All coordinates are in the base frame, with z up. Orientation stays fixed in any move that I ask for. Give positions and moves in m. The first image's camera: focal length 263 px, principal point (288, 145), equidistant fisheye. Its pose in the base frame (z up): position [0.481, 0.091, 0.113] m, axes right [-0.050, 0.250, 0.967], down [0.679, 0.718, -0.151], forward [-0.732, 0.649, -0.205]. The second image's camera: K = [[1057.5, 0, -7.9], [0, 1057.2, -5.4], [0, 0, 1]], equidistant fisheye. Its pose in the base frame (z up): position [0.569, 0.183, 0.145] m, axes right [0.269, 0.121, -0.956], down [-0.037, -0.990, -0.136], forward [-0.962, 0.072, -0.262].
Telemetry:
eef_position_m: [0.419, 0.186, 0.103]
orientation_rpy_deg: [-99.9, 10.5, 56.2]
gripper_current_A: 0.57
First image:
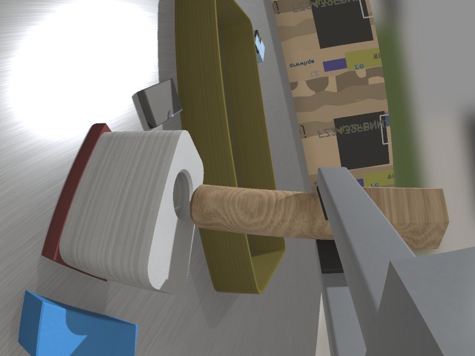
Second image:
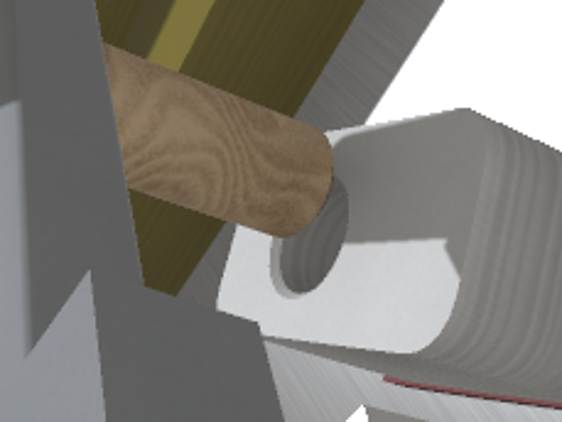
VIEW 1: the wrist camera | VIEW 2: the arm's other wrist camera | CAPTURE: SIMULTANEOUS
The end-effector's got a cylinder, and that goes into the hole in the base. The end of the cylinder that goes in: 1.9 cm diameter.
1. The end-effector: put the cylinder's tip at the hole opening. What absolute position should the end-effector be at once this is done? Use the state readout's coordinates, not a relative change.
[0.420, 0.178, 0.101]
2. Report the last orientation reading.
[-99.9, 10.5, 56.2]
